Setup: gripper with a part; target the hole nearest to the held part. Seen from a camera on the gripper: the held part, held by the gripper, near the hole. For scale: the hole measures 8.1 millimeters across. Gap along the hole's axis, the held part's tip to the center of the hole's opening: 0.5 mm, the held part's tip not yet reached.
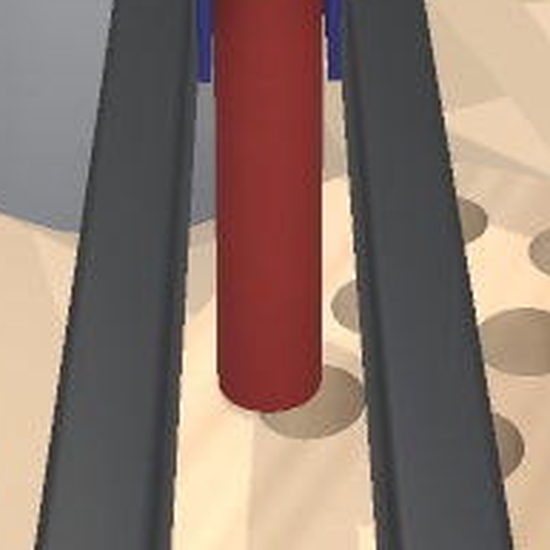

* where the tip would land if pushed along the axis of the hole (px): (270, 384)
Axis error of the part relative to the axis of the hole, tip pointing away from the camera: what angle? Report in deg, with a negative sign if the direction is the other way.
-2
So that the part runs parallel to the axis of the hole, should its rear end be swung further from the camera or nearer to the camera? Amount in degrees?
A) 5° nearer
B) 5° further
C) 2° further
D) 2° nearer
D
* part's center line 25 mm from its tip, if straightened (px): (239, 77)
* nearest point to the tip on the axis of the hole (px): (310, 394)
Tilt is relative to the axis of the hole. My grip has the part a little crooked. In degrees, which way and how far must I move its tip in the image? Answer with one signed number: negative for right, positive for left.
-5°
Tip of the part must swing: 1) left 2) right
2
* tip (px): (269, 378)
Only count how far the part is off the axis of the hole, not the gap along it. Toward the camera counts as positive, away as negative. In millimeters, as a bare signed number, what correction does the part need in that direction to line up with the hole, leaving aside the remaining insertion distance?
2.3
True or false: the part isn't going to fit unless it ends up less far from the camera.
True
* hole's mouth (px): (311, 400)
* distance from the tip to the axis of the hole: 3.7 mm
